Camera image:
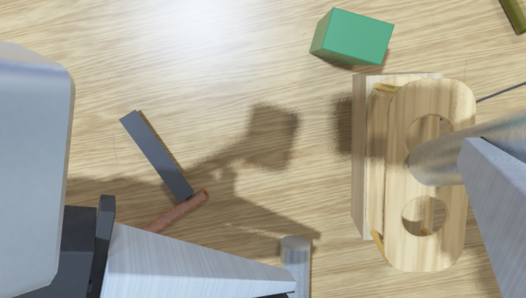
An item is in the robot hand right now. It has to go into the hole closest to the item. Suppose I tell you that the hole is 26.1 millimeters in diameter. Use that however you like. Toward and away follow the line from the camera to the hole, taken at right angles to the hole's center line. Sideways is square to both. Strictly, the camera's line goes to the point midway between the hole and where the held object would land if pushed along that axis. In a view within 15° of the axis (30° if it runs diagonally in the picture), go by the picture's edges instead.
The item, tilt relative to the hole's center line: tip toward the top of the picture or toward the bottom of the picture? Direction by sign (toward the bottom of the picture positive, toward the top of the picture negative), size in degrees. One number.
19
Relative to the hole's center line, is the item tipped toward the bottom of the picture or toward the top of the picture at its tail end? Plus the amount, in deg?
19 degrees up
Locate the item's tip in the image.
(431,163)
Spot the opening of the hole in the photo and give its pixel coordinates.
(429,138)
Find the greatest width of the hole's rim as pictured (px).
49
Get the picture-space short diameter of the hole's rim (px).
43
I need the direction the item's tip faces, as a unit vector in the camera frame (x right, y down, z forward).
[0.00, 0.13, 0.99]
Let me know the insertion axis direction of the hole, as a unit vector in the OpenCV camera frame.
[0.03, -0.23, 0.97]
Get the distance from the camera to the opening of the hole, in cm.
22.3 cm
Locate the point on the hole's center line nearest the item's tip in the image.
(434,140)
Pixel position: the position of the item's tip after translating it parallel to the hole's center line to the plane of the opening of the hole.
(426,161)
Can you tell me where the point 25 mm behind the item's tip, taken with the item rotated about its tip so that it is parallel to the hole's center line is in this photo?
(453,177)
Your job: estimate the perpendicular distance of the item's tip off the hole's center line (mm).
13
